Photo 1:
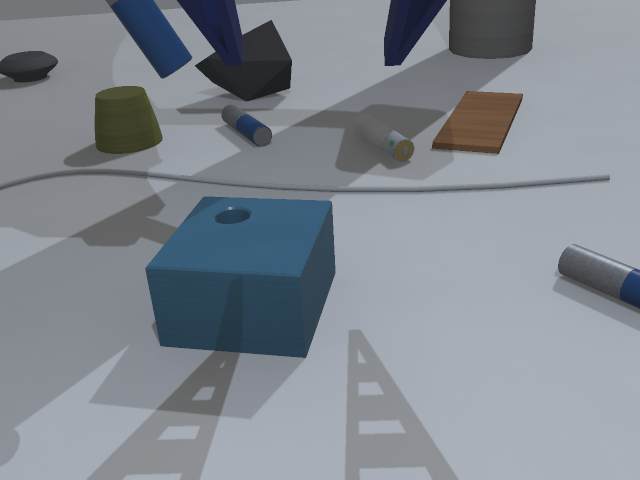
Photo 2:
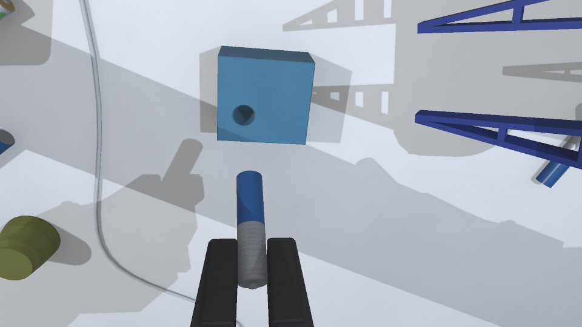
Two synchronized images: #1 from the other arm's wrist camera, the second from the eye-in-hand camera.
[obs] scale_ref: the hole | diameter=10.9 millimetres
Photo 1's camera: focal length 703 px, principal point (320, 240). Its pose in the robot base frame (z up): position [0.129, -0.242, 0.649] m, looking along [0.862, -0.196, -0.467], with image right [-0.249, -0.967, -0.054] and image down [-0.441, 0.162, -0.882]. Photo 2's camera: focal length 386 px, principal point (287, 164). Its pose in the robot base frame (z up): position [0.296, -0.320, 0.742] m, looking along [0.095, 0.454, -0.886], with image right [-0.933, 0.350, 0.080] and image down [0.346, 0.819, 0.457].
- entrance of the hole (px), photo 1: (232, 215)
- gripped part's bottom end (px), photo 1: (177, 68)
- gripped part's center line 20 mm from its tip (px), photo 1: (132, 3)
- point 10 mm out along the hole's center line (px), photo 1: (228, 185)
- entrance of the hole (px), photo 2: (243, 116)
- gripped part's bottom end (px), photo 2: (249, 176)
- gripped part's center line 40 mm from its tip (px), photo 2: (252, 272)
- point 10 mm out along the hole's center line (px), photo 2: (243, 123)
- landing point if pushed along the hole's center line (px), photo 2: (249, 133)
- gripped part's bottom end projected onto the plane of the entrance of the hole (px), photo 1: (199, 218)
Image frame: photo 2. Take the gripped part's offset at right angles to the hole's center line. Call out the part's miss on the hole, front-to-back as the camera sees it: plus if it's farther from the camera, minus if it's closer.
+9.3 mm
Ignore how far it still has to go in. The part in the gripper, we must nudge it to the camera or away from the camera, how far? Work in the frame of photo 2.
To the camera, 9.3 mm.
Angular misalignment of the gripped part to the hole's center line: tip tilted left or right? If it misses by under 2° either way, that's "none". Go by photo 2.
left
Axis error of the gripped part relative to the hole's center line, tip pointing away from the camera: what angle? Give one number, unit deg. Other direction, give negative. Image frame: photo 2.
-29
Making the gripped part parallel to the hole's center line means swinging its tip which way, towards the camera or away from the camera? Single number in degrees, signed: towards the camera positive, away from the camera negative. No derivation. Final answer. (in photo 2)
-29
